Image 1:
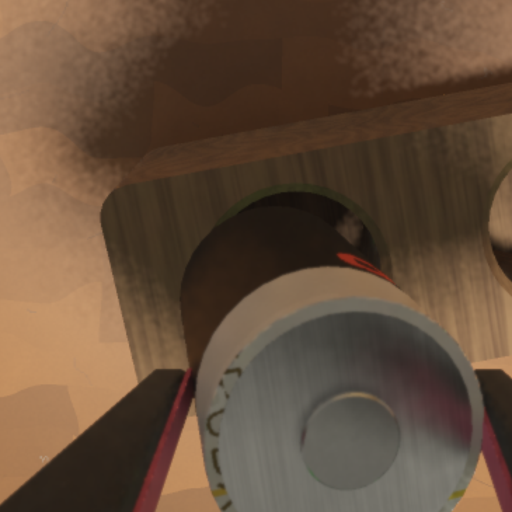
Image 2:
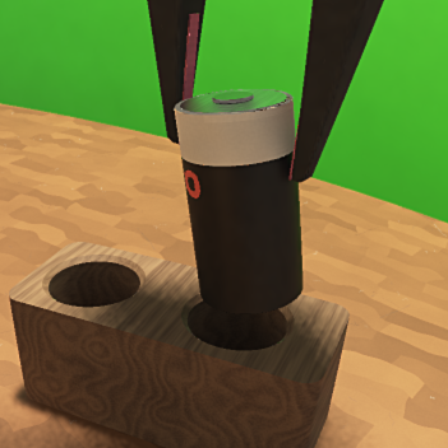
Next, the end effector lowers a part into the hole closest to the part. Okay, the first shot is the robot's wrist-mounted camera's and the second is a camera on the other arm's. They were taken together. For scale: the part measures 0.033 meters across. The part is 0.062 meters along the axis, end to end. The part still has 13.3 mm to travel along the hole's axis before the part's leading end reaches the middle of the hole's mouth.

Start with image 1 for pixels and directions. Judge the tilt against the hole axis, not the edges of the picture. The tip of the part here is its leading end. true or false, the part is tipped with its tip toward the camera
false

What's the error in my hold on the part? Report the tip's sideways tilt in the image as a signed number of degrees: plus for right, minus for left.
-9°

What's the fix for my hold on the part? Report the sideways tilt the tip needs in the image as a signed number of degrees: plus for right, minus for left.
9°

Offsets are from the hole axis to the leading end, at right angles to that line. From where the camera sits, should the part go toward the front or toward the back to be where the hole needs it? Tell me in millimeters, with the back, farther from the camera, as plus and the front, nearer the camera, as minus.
+1 mm

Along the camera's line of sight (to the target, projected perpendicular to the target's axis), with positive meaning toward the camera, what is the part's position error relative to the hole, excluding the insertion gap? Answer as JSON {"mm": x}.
{"mm": 1}

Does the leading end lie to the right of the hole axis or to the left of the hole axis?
Left
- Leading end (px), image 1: (272, 295)
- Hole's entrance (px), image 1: (295, 278)
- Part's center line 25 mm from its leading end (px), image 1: (295, 339)
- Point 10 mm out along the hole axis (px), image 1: (296, 294)
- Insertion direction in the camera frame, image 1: [-0.05, -0.18, 0.98]
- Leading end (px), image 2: (251, 288)
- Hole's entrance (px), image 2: (238, 316)
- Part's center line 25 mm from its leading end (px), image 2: (245, 216)
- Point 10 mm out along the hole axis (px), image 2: (240, 291)
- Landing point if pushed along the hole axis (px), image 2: (248, 322)
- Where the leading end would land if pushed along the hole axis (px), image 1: (272, 274)

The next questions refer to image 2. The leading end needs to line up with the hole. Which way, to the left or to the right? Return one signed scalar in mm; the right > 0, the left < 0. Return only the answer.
-4

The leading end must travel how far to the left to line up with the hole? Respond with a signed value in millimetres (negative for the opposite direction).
4
